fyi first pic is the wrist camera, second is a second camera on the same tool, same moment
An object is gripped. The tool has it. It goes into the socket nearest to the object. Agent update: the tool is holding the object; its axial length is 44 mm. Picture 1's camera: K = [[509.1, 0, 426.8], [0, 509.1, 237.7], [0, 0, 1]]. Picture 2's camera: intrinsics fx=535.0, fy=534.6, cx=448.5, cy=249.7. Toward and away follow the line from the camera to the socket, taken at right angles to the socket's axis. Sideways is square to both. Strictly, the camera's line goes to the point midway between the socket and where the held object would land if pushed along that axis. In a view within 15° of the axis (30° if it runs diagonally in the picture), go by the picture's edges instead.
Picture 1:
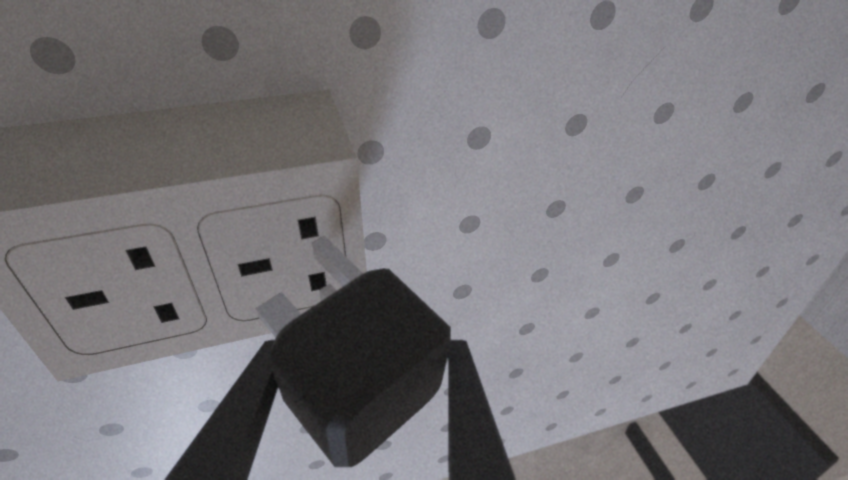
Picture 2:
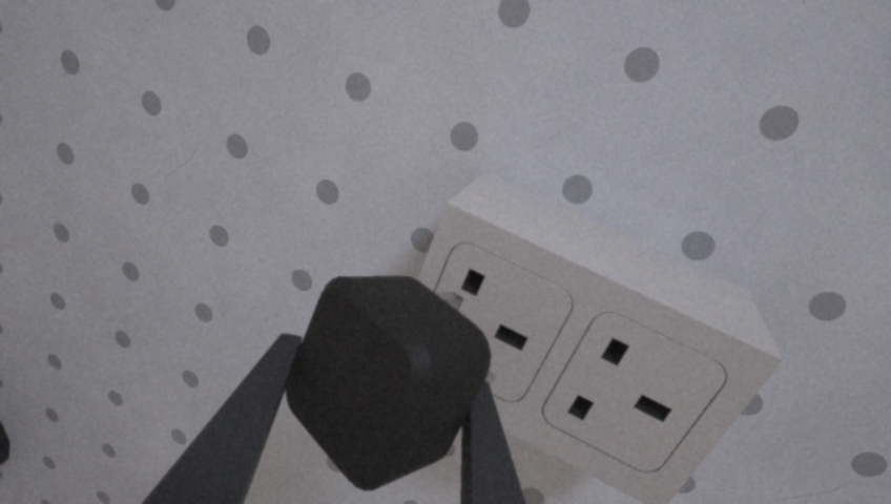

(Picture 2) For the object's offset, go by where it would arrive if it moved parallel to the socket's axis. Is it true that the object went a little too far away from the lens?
Yes
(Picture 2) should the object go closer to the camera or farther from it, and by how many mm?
closer to the camera, 3.4 mm
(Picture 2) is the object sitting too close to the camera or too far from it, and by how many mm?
too far from the camera, 3.4 mm
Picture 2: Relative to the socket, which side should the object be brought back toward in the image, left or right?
Right
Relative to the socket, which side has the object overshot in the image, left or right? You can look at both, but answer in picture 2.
Left
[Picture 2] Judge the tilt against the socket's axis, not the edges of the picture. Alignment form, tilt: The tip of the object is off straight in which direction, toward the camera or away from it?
The tip is off straight by 8.9° away from the camera.
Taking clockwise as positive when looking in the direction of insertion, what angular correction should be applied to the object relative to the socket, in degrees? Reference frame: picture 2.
1.6°
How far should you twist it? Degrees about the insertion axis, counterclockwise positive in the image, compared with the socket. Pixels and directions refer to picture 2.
-1.6
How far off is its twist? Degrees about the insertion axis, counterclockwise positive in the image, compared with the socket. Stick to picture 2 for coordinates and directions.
+1.6
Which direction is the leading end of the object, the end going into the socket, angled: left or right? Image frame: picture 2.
right
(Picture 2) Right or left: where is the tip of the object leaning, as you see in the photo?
right
